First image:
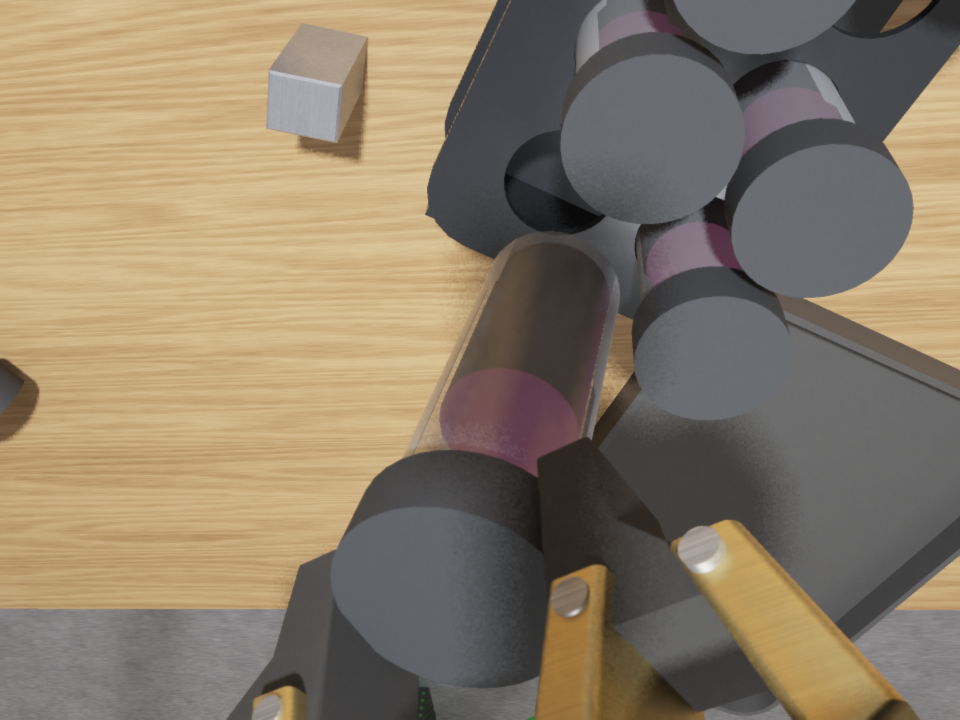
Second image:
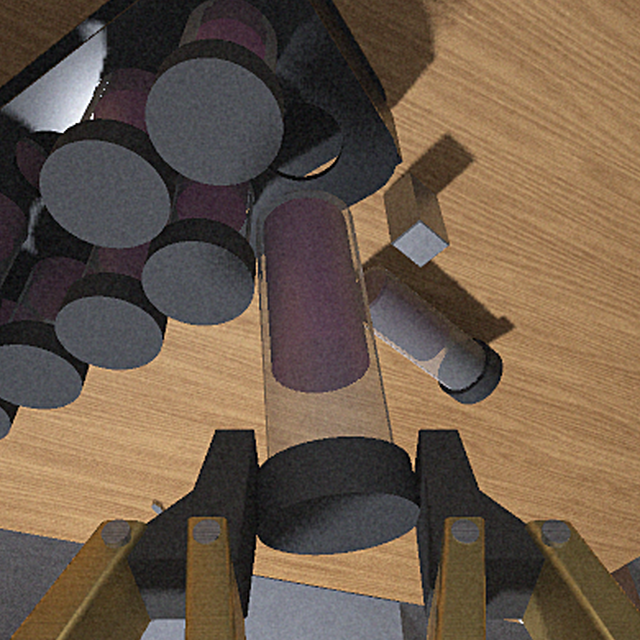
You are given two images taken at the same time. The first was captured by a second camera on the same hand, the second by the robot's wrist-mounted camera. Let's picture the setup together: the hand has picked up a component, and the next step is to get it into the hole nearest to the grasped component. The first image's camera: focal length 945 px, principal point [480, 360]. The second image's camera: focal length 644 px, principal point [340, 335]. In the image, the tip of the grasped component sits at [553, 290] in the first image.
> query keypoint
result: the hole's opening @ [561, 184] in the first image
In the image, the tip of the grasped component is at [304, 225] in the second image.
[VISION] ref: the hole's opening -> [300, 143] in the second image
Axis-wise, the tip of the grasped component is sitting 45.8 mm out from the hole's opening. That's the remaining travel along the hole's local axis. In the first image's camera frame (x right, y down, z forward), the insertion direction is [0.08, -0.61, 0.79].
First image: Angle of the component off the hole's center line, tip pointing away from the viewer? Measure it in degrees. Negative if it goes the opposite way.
5
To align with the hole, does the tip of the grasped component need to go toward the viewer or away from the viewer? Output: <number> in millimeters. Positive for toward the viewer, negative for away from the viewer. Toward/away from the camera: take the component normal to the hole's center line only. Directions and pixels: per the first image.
0.5
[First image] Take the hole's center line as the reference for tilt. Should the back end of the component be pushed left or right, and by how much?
Right, 8°
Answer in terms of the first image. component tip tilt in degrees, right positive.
8
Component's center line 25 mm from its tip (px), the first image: [532, 354]
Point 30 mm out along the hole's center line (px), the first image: [559, 248]
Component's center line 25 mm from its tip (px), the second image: [312, 293]
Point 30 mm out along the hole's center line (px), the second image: [300, 193]
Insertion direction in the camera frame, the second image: [-0.04, -0.71, 0.71]
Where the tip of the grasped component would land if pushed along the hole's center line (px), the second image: [303, 143]
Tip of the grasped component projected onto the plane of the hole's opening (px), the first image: [557, 186]
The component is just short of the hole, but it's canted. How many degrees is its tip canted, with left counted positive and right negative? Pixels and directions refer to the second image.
+4°
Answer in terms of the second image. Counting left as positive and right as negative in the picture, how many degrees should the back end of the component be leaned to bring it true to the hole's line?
4°
